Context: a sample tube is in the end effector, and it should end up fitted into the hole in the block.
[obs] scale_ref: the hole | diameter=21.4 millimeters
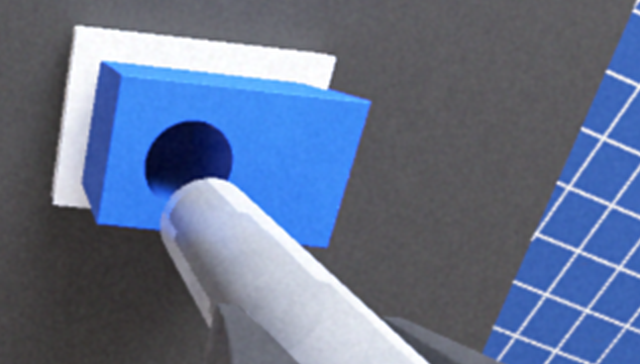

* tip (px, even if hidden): (204, 221)
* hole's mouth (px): (188, 165)
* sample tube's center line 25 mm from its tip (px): (231, 257)
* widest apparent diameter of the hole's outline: 93 px
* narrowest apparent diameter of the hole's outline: 83 px
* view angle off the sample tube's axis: 21.0°
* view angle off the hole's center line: 18.3°
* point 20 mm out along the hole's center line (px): (209, 185)
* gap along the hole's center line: 11.0 mm
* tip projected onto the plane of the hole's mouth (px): (193, 209)
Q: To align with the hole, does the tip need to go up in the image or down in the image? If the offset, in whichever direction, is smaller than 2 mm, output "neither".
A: up
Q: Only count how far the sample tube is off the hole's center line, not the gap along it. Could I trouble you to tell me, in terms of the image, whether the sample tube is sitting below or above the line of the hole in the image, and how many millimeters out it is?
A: Below, 11.0 mm
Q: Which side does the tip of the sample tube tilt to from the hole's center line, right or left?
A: right
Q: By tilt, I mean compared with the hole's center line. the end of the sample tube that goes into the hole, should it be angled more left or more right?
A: left
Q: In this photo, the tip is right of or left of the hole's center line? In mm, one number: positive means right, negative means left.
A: 2.3
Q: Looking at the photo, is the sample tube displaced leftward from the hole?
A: No
